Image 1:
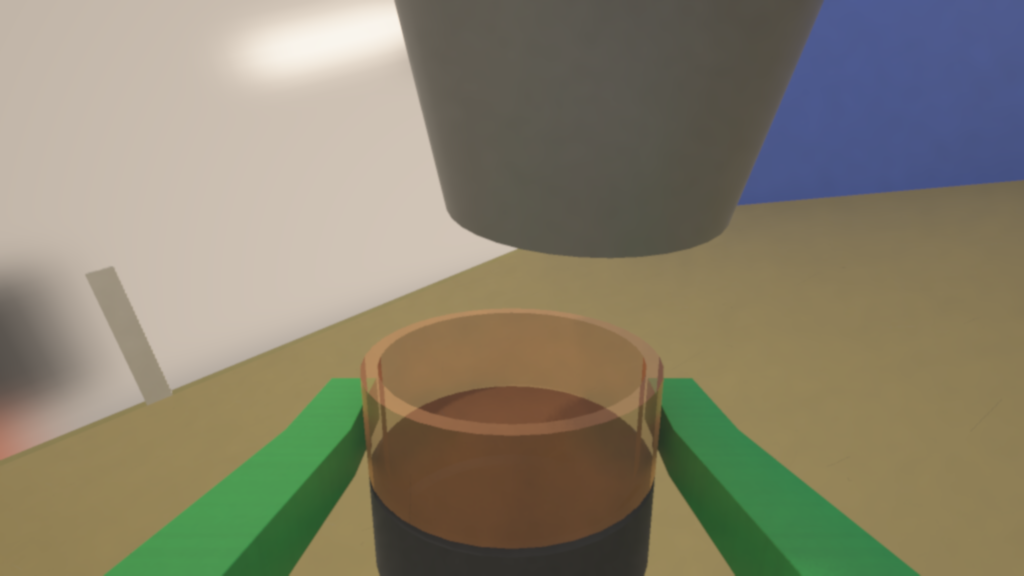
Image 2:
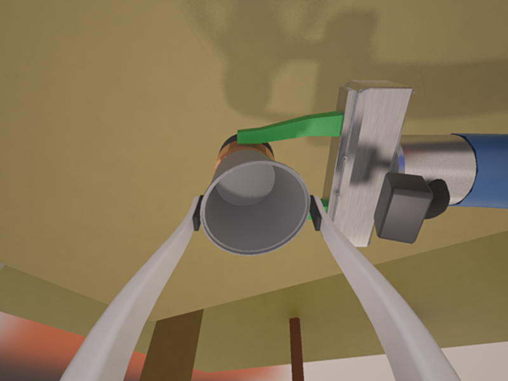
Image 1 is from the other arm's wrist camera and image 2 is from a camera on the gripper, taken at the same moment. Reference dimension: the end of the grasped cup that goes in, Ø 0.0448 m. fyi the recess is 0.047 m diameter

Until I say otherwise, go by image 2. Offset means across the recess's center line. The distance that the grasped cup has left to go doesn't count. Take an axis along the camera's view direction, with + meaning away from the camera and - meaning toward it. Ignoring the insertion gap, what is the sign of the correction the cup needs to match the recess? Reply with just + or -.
+
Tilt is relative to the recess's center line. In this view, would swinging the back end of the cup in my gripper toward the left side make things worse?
No
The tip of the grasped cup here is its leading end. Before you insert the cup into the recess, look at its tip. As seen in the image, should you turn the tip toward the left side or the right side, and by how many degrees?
The right side, 10.4 degrees
